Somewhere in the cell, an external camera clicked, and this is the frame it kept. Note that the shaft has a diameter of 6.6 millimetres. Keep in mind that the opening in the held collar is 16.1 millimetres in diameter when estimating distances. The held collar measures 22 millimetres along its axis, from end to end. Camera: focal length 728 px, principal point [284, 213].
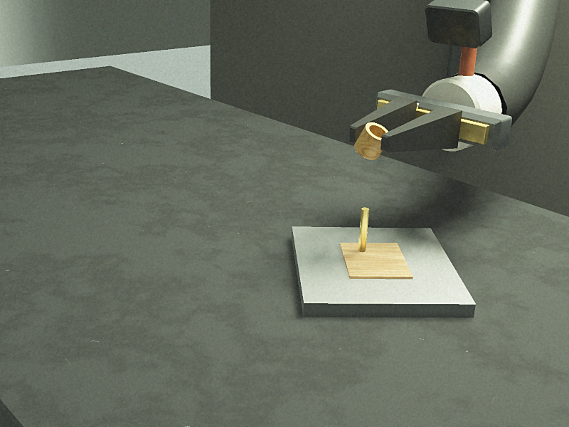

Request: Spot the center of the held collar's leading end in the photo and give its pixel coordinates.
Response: [366, 150]
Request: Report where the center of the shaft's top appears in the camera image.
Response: [365, 208]
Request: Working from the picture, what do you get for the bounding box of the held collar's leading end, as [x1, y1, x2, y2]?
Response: [354, 141, 378, 160]
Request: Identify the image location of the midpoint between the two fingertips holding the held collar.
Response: [367, 139]
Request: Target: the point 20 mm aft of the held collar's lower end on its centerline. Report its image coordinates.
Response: [377, 133]
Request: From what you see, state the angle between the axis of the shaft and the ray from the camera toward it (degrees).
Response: 68.5 deg
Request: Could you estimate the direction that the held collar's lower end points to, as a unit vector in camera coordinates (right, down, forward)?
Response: [-0.37, 0.68, 0.63]
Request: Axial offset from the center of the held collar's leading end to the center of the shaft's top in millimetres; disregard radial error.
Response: 49.9 mm
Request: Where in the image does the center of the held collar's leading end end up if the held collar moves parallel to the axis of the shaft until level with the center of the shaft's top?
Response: [361, 206]
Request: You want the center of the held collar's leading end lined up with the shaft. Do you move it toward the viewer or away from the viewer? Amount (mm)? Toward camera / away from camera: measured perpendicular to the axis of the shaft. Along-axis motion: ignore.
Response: Can't tell exactly from this view: probably between 7.0 mm toward and 3.0 mm away. A closer look or another angle would help.
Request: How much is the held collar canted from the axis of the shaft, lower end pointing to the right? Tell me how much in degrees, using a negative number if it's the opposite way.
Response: -22.5
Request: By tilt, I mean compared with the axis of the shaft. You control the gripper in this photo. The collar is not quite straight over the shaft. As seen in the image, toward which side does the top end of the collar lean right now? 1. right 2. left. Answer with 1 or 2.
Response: 1
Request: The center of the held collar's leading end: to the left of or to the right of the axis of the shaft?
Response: Left
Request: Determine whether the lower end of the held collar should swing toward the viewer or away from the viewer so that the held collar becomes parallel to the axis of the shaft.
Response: Toward
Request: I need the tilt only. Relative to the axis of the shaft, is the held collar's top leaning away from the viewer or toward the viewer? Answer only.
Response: Toward
